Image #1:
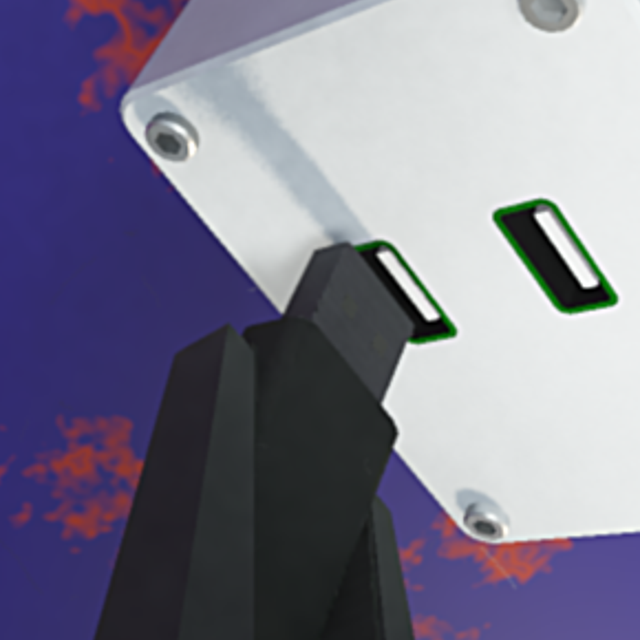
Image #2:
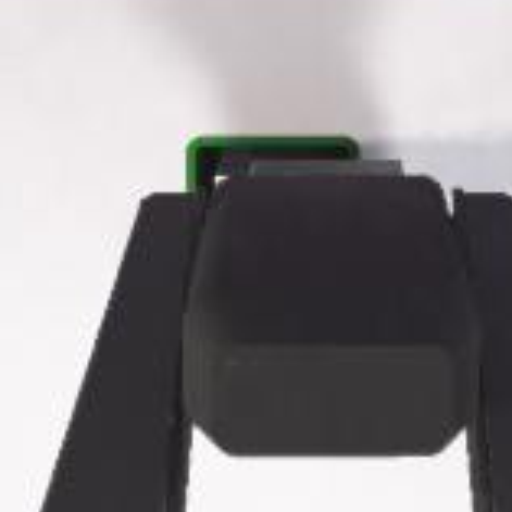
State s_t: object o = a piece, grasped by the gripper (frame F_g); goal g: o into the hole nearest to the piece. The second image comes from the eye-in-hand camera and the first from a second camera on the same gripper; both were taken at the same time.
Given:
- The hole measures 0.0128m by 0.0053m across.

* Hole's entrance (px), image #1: (398, 293)
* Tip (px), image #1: (365, 287)
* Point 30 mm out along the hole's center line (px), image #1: (294, 541)
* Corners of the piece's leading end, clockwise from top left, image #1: (313, 248), (349, 238), (416, 325), (379, 332)
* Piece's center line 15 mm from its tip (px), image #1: (312, 404)
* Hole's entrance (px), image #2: (273, 176)
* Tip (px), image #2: (327, 186)
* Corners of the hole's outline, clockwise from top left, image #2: (194, 144), (351, 144), (351, 207), (195, 207)
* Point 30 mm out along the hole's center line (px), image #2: (259, 285)
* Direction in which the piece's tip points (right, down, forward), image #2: [-0.01, -0.12, 0.99]
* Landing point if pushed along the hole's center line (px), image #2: (327, 176)
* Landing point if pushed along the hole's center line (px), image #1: (375, 263)
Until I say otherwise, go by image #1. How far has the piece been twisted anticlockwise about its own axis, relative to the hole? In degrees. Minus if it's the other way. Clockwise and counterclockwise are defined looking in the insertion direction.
0
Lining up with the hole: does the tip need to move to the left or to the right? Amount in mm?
3 mm right
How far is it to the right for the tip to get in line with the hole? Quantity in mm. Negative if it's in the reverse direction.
+3
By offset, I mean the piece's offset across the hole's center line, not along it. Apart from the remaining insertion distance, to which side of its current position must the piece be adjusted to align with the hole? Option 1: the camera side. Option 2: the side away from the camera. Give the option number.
2
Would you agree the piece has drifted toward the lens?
Yes
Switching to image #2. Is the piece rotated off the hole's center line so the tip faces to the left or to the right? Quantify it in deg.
0°
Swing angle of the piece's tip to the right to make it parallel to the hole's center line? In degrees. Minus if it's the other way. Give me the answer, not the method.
0
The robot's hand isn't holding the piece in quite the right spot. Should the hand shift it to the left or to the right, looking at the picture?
It should shift it to the left.
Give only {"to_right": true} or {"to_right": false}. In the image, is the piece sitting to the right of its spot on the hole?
{"to_right": true}
